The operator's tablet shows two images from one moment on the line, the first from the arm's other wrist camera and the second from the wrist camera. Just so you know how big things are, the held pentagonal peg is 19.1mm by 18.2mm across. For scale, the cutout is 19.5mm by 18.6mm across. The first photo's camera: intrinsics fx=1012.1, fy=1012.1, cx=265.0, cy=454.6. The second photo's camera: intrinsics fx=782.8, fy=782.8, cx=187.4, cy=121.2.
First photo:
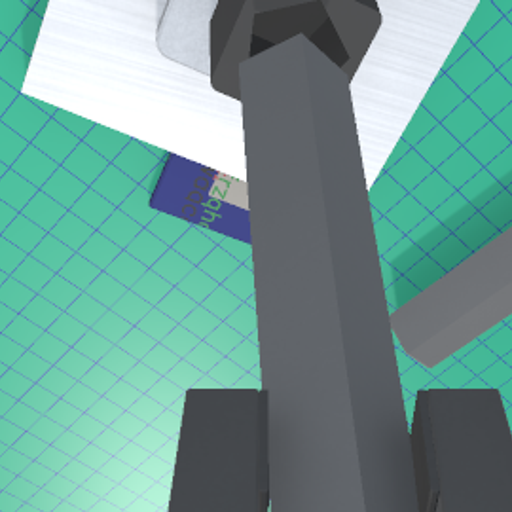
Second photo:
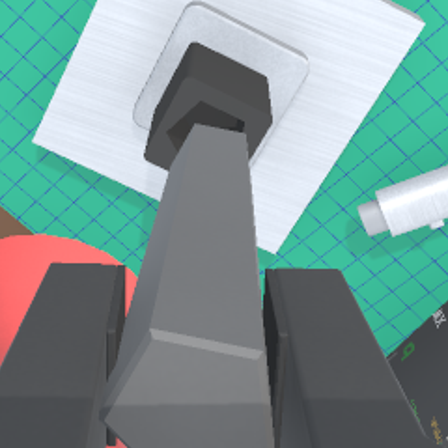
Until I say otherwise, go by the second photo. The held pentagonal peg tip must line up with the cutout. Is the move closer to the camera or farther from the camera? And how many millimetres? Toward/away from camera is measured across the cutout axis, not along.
0 mm

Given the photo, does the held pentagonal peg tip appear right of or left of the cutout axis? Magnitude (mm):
2 mm right

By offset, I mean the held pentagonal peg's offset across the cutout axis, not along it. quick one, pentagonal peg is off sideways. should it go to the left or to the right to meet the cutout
to the left

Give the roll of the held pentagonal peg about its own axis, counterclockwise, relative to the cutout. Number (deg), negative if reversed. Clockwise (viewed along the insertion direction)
16

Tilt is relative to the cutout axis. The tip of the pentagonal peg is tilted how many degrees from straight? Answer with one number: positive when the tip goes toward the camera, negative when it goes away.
-11°

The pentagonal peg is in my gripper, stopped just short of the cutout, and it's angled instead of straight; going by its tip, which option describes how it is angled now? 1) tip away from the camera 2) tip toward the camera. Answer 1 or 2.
1
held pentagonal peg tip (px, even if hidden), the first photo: (290, 82)
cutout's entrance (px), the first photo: (295, 52)
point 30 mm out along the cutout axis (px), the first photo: (308, 127)
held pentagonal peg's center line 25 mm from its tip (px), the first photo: (301, 177)
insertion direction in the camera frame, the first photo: [-0.05, -0.69, 0.72]
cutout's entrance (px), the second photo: (207, 138)
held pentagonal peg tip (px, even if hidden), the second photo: (213, 161)
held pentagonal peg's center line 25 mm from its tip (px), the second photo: (210, 193)
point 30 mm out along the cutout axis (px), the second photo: (203, 197)
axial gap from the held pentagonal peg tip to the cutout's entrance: 13 mm
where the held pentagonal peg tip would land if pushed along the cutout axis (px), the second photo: (214, 138)
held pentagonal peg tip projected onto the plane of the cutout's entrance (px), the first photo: (285, 53)

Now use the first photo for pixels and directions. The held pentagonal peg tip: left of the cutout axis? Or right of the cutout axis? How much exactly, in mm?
2 mm left
